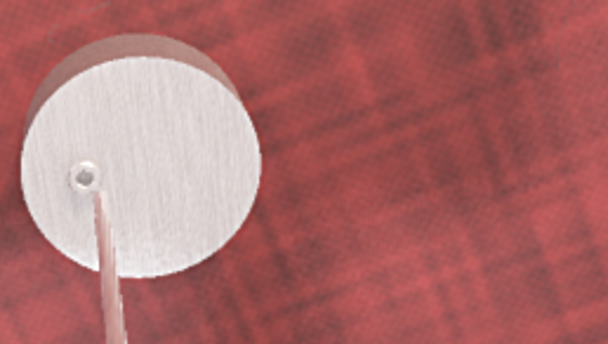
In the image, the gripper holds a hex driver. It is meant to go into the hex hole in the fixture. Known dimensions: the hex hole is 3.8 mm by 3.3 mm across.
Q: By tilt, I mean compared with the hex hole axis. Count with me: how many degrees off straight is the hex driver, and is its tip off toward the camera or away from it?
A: 2 degrees, toward the camera.
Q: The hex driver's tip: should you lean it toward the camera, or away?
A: away
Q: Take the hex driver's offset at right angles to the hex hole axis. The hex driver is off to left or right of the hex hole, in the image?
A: Right
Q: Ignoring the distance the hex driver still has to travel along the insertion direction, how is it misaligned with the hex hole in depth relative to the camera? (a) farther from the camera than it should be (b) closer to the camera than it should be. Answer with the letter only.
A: b
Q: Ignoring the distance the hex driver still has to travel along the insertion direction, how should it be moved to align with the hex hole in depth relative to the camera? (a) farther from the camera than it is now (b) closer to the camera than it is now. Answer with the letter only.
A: a
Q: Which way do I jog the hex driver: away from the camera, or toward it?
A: away
